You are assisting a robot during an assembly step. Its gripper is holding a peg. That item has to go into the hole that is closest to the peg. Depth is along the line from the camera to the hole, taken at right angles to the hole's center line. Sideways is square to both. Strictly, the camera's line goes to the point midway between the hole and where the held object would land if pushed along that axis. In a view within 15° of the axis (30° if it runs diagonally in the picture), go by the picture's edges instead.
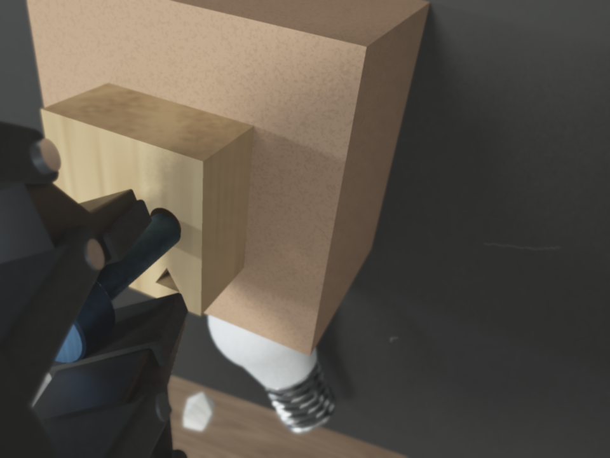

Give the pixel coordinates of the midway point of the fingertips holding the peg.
(118, 270)

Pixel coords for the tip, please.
(165, 229)

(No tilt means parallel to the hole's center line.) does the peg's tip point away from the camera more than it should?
yes

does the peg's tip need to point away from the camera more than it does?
no

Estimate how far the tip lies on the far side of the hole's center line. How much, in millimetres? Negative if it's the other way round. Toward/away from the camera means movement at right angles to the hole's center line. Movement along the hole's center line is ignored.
0.8

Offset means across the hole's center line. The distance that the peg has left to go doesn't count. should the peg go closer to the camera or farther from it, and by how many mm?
closer to the camera, 0.8 mm

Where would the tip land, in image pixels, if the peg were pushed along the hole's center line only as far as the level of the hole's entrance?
(166, 228)

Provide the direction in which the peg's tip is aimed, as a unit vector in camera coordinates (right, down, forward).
[0.36, -0.47, 0.81]

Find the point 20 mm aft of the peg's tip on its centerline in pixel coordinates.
(108, 276)

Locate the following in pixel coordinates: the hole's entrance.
(165, 224)

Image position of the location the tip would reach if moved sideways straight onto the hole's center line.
(164, 224)
